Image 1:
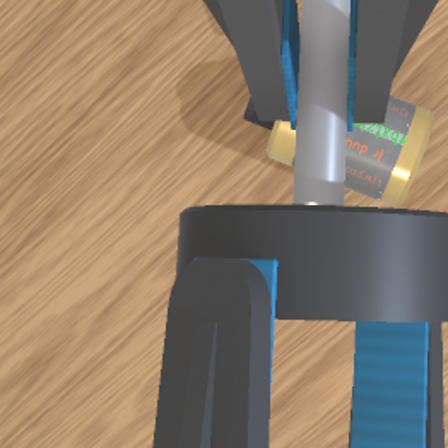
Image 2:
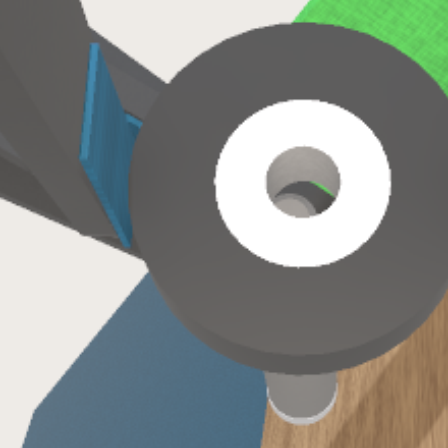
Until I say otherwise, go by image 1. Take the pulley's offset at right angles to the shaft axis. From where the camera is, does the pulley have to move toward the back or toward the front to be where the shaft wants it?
front
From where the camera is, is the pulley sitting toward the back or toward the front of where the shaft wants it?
back
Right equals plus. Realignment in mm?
-2 mm
